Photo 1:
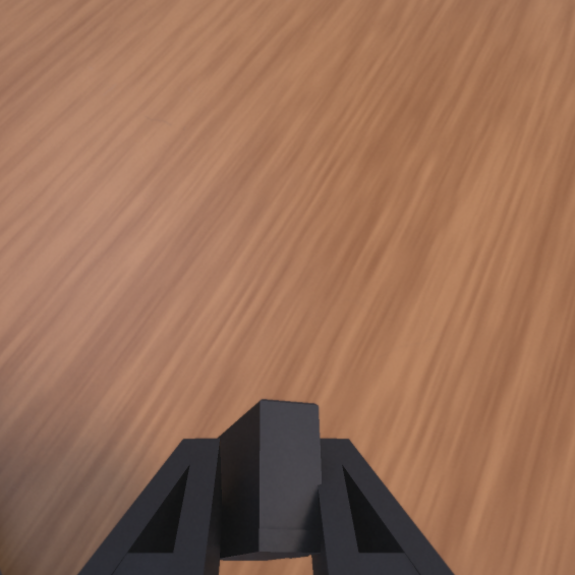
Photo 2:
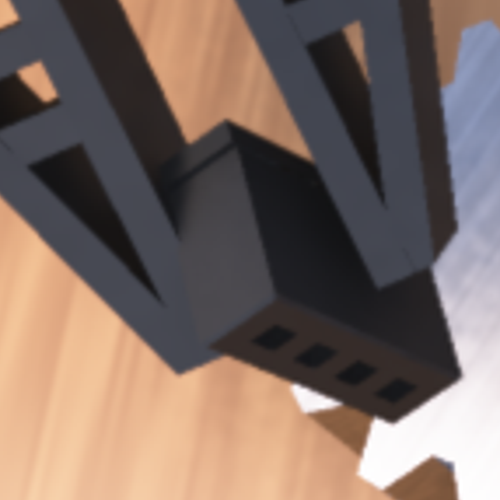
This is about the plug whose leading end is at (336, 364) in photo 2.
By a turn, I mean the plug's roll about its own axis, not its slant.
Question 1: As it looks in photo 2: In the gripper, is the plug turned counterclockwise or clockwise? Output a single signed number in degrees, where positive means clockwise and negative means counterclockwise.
-18
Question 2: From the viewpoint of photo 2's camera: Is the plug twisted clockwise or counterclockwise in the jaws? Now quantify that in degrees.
Counterclockwise, 18 deg
